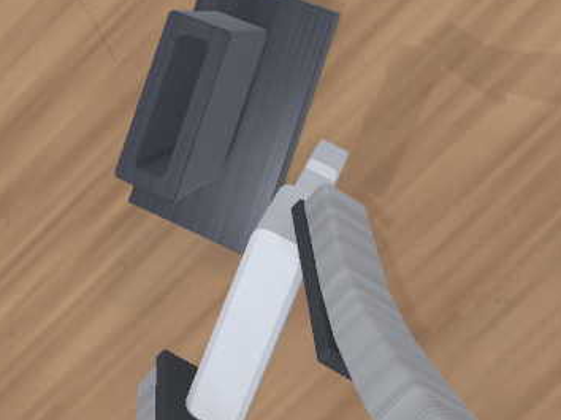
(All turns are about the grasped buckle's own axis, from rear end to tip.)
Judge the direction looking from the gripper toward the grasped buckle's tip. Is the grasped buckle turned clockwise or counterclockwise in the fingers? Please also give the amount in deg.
17.8 degrees counterclockwise
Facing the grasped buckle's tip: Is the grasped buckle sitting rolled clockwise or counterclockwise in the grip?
clockwise
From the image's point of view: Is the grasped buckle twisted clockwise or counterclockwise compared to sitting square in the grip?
counterclockwise
